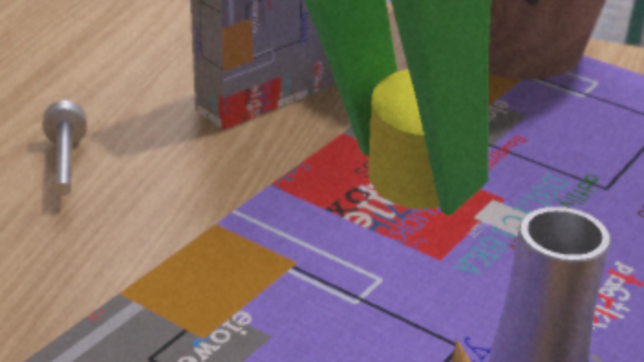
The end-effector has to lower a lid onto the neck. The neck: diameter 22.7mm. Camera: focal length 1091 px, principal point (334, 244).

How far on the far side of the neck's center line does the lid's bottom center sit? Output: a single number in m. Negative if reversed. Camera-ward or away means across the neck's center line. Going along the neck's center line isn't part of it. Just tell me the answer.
0.0133

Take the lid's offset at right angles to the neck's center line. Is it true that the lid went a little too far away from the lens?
Yes

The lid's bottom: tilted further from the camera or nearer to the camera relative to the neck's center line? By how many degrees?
8.5° further

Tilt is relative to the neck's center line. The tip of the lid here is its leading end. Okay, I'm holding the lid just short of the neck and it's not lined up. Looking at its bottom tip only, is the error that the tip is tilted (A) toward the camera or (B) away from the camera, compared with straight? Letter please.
B

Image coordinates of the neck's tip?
(564, 232)

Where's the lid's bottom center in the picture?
(418, 175)

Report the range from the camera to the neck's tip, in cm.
27.7 cm

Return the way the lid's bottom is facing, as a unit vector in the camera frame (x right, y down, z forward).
[-0.01, 0.70, 0.72]

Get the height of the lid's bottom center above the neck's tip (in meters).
0.0020

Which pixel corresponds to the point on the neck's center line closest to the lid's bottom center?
(566, 225)

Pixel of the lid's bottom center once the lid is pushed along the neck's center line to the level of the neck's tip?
(418, 181)
